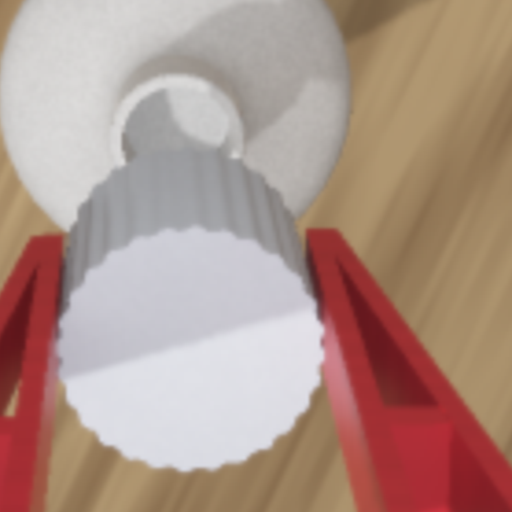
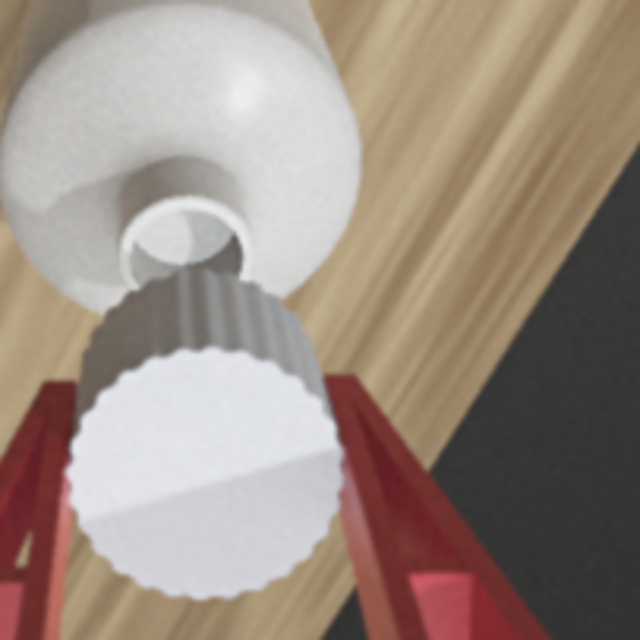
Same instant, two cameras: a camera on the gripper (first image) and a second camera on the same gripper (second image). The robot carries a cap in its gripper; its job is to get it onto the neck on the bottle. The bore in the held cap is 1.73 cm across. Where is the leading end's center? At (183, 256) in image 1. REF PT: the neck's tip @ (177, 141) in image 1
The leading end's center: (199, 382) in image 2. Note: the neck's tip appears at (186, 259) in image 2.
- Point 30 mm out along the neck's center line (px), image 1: (182, 235)
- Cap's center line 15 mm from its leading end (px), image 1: (190, 349)
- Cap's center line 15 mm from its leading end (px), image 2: (206, 474)
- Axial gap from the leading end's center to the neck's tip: 27.0 mm
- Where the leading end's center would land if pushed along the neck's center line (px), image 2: (186, 234)
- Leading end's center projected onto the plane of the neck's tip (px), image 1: (178, 168)
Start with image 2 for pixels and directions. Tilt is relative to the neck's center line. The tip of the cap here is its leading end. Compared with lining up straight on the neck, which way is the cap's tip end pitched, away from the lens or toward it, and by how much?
Away from the lens, 8°
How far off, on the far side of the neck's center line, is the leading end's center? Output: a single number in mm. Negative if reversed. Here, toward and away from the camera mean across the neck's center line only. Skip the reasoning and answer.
-3.2
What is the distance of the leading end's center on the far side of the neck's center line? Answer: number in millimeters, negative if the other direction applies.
-3.2
